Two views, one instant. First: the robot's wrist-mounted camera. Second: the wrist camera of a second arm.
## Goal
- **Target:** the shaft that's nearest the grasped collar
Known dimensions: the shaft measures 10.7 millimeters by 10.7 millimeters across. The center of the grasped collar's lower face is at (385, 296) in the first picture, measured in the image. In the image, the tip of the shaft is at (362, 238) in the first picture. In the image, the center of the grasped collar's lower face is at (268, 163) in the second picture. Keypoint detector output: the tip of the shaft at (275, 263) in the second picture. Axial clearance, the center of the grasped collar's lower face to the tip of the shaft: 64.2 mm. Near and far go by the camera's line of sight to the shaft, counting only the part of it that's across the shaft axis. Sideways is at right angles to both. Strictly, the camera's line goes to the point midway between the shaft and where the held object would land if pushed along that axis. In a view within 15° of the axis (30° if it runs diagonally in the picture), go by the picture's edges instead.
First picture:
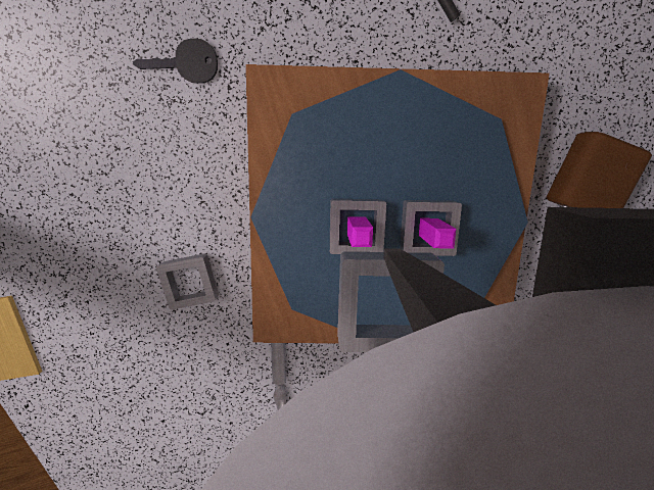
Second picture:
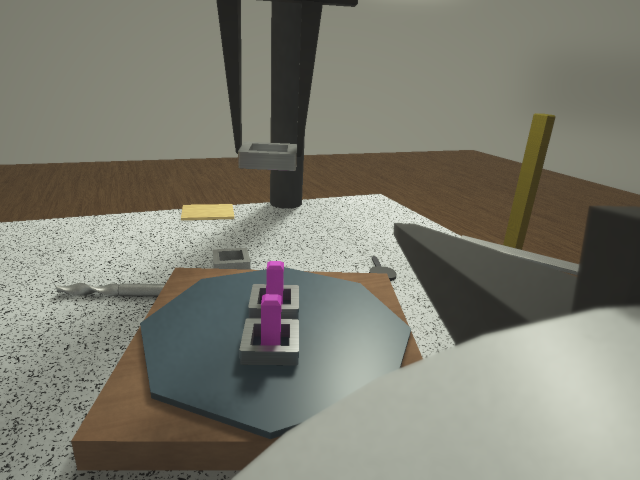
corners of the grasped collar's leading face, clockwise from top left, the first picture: (340, 251), (435, 252), (426, 338), (337, 337)
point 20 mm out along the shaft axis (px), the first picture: (368, 248)
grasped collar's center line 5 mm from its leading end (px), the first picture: (387, 302)
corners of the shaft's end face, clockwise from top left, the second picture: (270, 260), (280, 261), (280, 265), (269, 265)
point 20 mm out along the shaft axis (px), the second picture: (275, 234)
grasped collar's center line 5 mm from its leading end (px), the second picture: (269, 154)
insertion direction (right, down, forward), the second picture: [-0.06, 0.92, 0.38]
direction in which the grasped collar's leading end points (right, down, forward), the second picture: [-0.06, 0.92, 0.38]
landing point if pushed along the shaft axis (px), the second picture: (267, 263)
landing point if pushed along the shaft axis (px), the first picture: (362, 247)
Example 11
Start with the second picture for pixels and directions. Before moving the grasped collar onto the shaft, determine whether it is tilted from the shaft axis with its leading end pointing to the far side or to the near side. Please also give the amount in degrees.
0.3° to the far side
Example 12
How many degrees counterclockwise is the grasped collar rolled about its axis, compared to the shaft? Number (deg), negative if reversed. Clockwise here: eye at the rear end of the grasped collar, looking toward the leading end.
0.0
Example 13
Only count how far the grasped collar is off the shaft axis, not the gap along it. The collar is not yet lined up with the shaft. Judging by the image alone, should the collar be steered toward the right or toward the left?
Toward the right
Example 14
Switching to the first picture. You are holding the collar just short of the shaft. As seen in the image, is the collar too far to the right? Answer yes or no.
No
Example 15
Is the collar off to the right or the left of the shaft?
It's off to the left.
